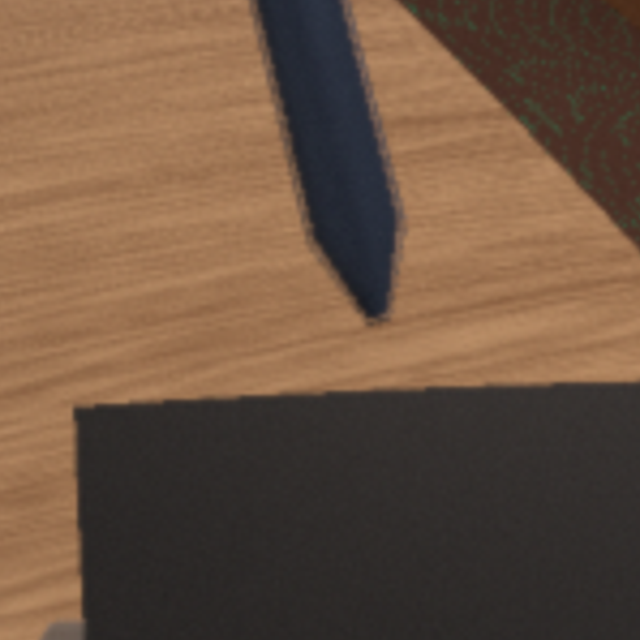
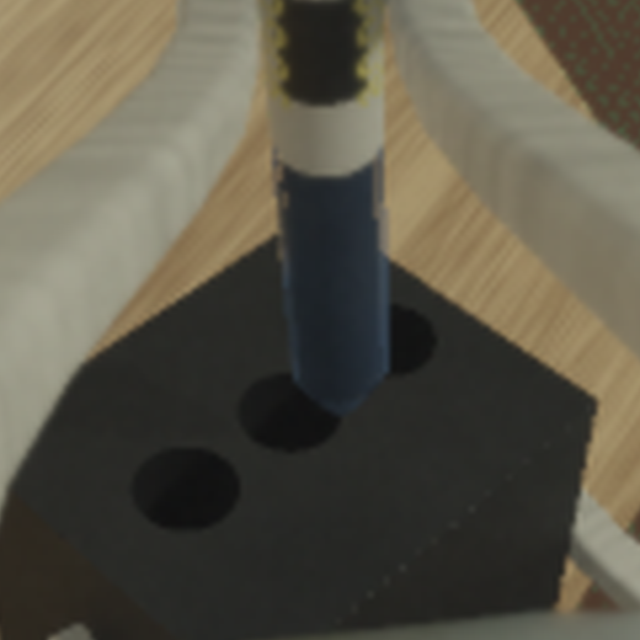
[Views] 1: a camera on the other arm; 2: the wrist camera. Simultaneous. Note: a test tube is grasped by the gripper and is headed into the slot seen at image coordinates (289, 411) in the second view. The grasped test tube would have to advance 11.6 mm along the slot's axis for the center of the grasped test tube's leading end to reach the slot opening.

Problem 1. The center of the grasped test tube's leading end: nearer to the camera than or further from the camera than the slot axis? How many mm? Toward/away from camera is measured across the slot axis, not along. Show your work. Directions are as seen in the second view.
The second view: tip at (341, 406), slot at (289, 411)
The first view: tip at (378, 321), slot at (397, 454)
Let g be the gap along the axis, d the offset away from the second view's camera, and s the offset to the right in the second view
s ≈ 6.0 mm
In the second view it looks 0.7 mm out along the axis: 0.65 g + 0.76 d - 0.02 s = 0.7
In the first view it looks 13.8 mm out along the axis: 0.97 g - 0.18 d + 0.14 s = 13.8
Solving: g = 11.7 mm, d = -8.9 mm
Final answer: 8.9 mm nearer

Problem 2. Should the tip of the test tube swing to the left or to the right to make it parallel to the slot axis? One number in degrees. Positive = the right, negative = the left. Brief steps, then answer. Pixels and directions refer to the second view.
Tip at (341, 406)
50 mm back along its center line: (327, 133)
If it were straight, that would be at (355, 65)
The difference has a component of 26.6 px to the left
At about 10.62 px/mm, that's 26.6 / 10.62 = 2.5 mm
Its tail end leans asin(2.5 / 50) = 3° that way, so its tip points to the right
Final answer: -3

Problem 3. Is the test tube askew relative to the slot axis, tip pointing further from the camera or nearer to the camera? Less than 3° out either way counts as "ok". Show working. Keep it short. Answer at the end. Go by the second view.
If it were straight, the test tube would be seen about 41° from end-on
It's seen about 30° from end-on
Its tail end leans 41 - 30 = 11° nearer to the camera, so its tip points further from the camera
Final answer: Further

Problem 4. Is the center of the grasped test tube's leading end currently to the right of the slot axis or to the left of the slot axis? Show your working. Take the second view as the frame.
Tip at (341, 406), slot at (289, 411)
Gap along the axis ≈ 11.6 mm
Pushed straight in, it lands at (338, 469)
Its miss has a component of 50.3 px to the right
Scale that way ≈ 8.34 px/mm
Offset = 50.3 / 8.34 = 6.0 mm
Final answer: Right
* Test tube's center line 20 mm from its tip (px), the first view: (334, 143)
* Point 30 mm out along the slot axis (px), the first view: (376, 198)
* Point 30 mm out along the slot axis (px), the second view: (291, 235)
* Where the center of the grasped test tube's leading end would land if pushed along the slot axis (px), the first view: (387, 430)

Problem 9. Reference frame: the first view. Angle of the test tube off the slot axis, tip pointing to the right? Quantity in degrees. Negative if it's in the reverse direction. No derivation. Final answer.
+9

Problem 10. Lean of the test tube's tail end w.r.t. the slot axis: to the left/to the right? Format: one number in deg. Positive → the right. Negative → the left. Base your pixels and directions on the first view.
-9
